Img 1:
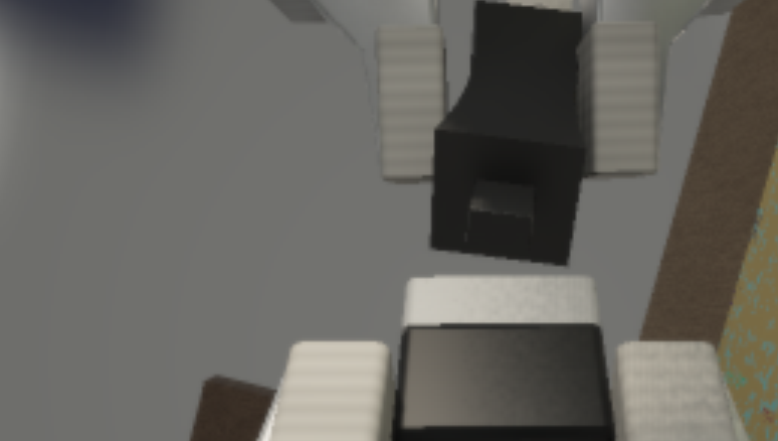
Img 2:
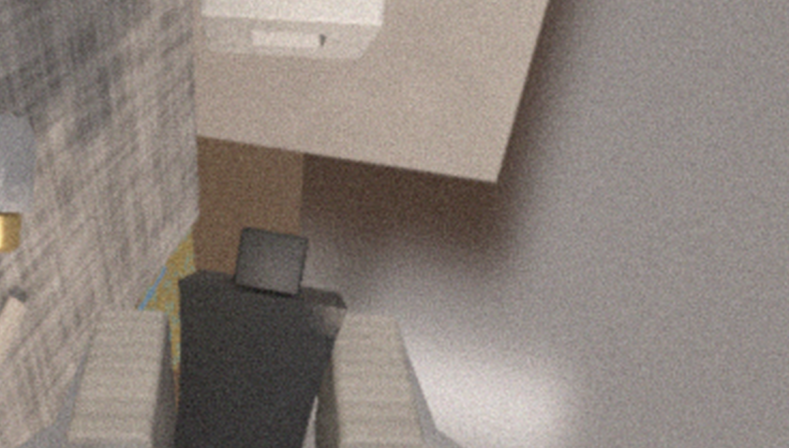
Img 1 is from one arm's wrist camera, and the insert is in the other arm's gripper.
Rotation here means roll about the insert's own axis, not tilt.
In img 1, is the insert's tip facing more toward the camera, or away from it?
toward
